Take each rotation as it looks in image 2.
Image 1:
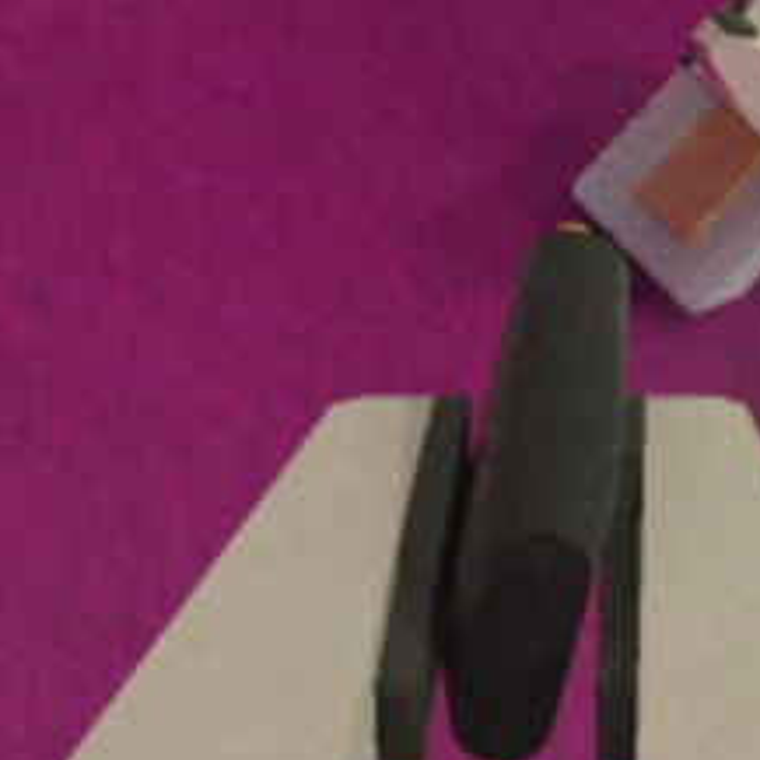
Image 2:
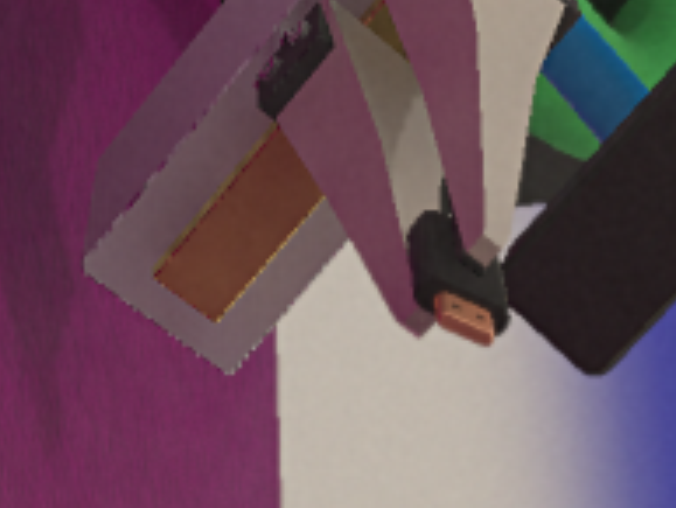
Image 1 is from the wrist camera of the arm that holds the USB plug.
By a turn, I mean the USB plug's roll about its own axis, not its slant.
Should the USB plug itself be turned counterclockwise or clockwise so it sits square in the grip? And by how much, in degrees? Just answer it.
clockwise, 14°
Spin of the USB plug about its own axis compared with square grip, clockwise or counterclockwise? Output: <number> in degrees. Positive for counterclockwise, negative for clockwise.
14
